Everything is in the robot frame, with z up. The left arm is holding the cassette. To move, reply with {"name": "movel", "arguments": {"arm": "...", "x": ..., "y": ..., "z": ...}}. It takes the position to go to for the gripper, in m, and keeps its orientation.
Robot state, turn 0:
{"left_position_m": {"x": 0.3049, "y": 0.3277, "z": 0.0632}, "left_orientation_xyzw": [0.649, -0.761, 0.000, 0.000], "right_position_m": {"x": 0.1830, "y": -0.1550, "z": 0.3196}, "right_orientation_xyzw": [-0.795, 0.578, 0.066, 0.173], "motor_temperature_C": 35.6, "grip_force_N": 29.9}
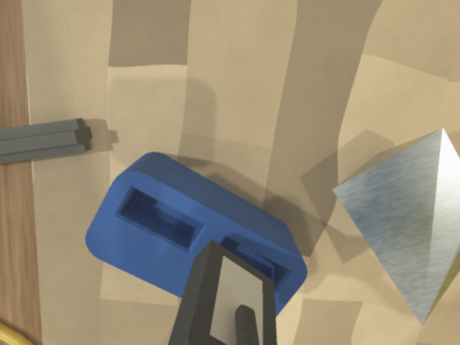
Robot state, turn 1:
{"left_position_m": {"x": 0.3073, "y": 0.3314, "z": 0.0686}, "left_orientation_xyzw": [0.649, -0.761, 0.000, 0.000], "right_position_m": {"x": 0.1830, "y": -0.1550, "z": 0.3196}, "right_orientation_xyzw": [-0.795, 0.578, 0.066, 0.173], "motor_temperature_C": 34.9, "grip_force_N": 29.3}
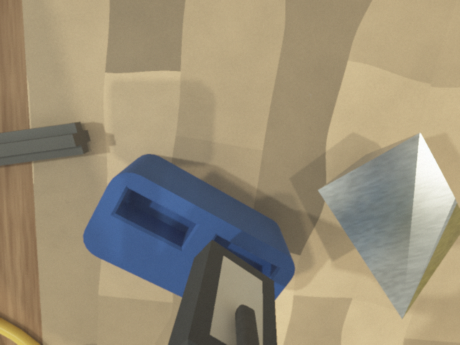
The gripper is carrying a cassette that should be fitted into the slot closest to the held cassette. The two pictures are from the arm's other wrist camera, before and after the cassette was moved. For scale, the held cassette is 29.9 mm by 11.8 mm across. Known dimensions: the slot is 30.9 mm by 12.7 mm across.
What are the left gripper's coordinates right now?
{"x": 0.3073, "y": 0.3314, "z": 0.0686}
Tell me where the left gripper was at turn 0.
{"x": 0.3049, "y": 0.3277, "z": 0.0632}
